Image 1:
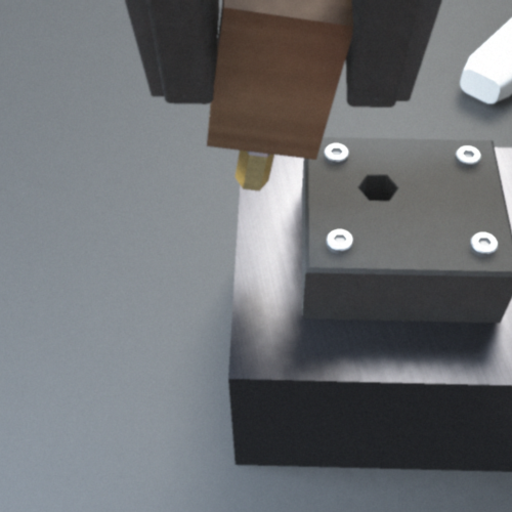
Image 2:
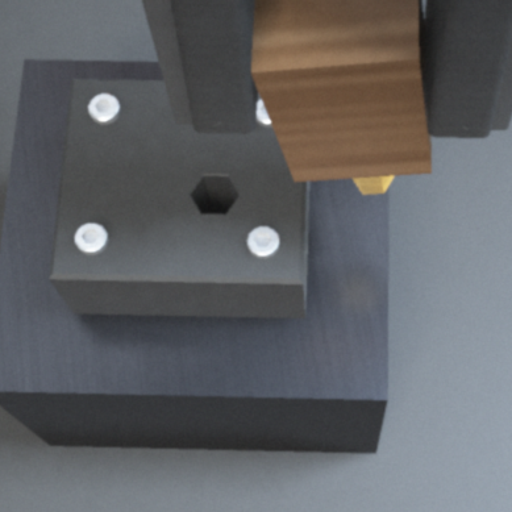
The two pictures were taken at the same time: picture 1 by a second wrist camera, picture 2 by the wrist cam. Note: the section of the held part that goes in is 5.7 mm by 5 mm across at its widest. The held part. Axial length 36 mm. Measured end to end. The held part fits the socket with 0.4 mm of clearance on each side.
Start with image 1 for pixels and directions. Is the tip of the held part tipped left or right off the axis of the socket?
Left
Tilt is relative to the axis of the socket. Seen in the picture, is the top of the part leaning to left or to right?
right
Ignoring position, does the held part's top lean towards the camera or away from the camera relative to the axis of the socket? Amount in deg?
Away, 1°
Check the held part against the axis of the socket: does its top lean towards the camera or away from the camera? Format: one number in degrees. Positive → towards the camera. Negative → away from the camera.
-1
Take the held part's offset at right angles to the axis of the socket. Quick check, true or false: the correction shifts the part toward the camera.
False
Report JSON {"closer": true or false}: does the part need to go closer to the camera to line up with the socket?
{"closer": false}
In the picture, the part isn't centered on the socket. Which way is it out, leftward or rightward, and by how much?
Leftward, 21 mm
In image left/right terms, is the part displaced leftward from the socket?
Yes
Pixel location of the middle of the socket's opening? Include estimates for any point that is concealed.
[378, 187]
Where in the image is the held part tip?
[251, 180]
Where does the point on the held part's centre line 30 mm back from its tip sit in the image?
[282, 25]
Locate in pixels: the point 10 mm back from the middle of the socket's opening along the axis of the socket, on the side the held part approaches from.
[385, 144]
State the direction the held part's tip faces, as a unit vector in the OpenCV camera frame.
[-0.15, 0.58, 0.80]
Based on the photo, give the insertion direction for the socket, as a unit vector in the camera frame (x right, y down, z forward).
[0.00, 0.57, 0.82]
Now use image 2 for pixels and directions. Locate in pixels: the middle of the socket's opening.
[214, 194]
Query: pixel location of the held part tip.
[373, 178]
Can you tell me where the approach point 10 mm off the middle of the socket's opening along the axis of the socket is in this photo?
[205, 157]
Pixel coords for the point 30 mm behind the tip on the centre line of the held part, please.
[342, 44]
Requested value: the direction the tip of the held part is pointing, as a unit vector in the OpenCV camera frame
[0.16, 0.27, 0.95]
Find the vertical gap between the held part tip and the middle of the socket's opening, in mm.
3 mm
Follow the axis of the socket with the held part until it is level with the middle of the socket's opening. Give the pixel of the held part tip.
[372, 187]
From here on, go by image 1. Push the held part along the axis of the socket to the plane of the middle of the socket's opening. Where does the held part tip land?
[251, 191]
